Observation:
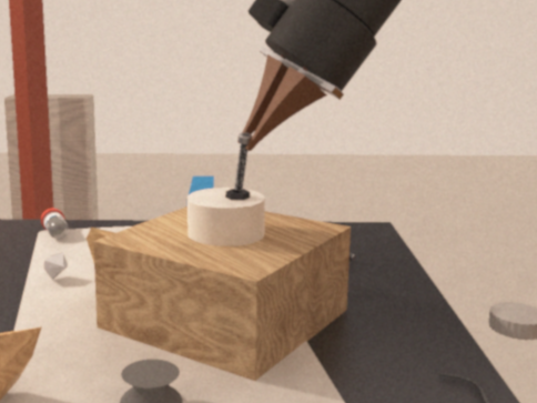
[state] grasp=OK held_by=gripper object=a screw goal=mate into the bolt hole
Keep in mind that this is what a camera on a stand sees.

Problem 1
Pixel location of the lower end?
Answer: [238, 188]
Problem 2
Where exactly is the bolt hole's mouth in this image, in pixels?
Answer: [237, 191]
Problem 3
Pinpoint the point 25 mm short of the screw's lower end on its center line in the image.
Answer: [241, 163]
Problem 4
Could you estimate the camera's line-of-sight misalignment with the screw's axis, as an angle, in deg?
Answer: 64
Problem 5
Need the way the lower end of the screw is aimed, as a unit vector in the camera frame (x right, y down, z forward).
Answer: [-0.10, 0.89, 0.43]
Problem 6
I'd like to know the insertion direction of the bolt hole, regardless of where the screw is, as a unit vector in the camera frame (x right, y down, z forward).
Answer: [0.00, 0.97, 0.23]
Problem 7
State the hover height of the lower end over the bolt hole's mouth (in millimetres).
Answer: 2.1
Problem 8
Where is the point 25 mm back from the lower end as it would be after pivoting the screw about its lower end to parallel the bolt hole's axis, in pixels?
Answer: [238, 161]
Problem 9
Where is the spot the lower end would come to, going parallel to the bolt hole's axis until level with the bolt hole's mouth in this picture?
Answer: [238, 191]
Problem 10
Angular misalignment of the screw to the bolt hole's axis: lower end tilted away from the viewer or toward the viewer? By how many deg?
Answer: 12° away
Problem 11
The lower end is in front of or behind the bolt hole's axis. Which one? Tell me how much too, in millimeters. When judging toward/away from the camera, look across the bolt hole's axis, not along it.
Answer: Can't tell exactly from this view: probably between 5.0 mm in front and 12.0 mm behind. A closer look or another angle would help.
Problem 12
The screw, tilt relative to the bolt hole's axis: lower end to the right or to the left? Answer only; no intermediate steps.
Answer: Left
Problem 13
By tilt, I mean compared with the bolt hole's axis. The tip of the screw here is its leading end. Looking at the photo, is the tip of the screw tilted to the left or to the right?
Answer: To the left.
